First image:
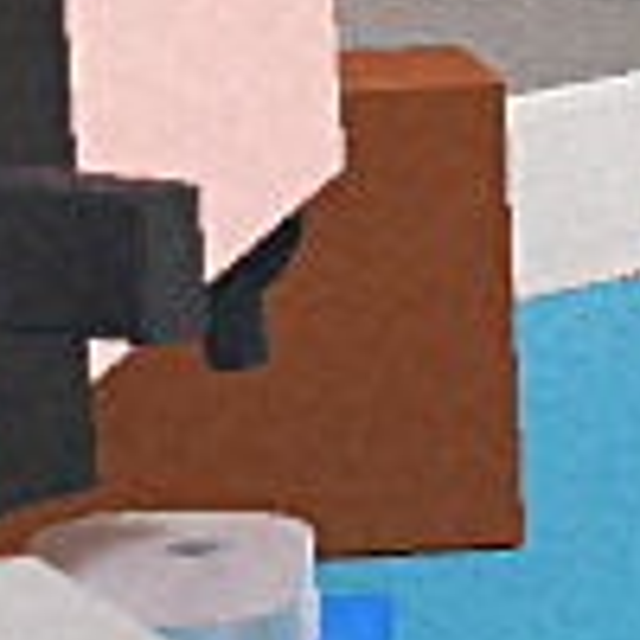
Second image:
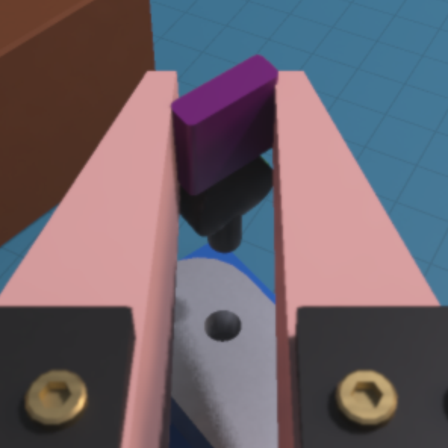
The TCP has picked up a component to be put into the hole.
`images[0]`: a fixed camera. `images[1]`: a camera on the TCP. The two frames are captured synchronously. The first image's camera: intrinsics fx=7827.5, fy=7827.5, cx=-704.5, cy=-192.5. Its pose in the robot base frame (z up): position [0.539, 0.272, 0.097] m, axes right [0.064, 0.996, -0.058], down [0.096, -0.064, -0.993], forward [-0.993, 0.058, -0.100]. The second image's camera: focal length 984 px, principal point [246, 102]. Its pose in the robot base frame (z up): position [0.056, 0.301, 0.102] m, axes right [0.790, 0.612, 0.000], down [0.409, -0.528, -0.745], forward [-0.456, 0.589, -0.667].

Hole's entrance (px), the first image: [194, 548]
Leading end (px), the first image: [237, 360]
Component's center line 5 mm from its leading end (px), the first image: [228, 292]
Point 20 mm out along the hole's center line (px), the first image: [181, 266]
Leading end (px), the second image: [224, 239]
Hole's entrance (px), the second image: [222, 325]
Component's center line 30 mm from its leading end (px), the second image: [225, 94]
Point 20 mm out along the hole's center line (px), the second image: [220, 230]
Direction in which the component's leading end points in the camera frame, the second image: [-0.02, 0.64, 0.77]
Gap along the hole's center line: 12.5 mm
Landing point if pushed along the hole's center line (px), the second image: [225, 296]
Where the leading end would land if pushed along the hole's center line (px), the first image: [245, 536]
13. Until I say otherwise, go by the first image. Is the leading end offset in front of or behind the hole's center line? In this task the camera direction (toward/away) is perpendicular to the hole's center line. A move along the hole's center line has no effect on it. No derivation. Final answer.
Behind
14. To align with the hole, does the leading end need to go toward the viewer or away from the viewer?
Toward
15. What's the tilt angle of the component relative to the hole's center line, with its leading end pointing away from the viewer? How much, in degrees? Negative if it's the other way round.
+6.9
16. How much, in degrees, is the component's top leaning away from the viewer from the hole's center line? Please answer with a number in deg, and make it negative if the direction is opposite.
-6.9
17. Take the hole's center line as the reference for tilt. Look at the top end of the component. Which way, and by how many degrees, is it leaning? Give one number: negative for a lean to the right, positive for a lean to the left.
+4.6°
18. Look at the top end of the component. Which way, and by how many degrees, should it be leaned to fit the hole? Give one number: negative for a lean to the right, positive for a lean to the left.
-4.6°
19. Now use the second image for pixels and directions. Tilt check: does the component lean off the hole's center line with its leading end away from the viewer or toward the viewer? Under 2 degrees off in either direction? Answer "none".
Away
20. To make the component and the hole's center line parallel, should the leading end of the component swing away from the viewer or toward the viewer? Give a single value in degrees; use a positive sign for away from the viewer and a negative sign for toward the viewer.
-8.3
